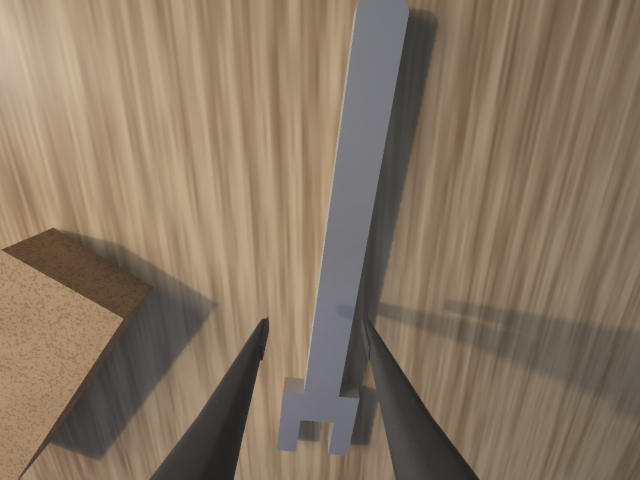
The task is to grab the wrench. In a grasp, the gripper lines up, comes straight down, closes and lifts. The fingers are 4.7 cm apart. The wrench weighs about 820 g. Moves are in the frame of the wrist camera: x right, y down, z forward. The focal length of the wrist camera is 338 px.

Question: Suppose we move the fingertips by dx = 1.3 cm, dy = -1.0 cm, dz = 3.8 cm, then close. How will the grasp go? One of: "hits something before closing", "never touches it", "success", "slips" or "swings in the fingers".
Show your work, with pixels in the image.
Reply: Open fingertips: [298, 292] and [374, 292]
Their height above the table: 0.6 cm
Way in: clear.
The fingers overlap it by 0.8 cm from their tips.
Width at the pads: 2.3 cm
Once gripped, the pads press on it about 5° from head-on.
Weight: about 820 g
Center of mass: [336, 293], 0.1 cm horizontally from the middle of where it's gripped
The pads can hold that.
Answer: success

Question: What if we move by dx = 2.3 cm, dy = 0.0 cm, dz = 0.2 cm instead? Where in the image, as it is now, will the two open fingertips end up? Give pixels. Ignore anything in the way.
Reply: [315, 322] and [406, 322]

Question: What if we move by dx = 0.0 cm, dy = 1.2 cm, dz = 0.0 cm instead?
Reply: [269, 348] and [361, 348]

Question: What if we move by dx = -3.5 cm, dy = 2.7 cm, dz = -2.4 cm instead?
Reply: [181, 397] and [288, 397]

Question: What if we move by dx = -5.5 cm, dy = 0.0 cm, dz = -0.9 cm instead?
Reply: [152, 328] and [250, 328]

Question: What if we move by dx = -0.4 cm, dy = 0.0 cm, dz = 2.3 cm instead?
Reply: [268, 313] and [350, 313]

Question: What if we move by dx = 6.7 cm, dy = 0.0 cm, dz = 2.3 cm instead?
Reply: [391, 313] and [472, 313]
